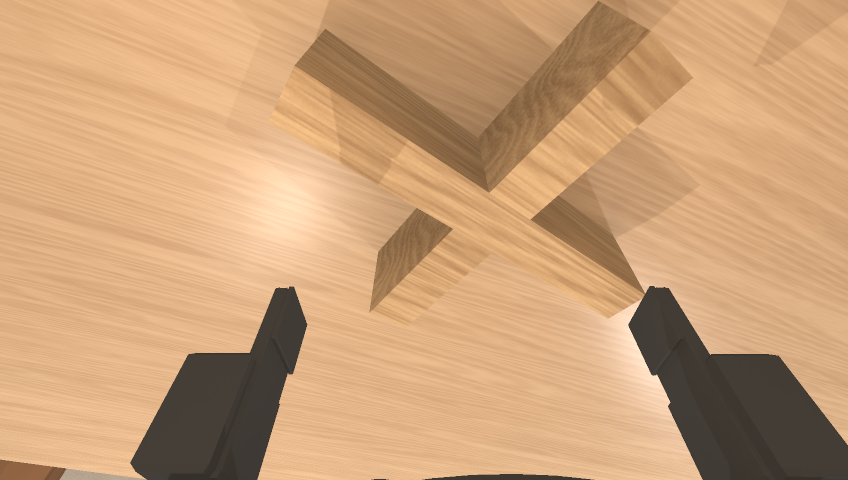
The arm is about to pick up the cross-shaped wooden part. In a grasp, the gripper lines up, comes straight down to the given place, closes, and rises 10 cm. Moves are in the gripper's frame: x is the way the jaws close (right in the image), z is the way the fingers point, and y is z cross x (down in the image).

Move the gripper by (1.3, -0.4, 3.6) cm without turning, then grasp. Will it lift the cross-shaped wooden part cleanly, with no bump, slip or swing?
Yes.
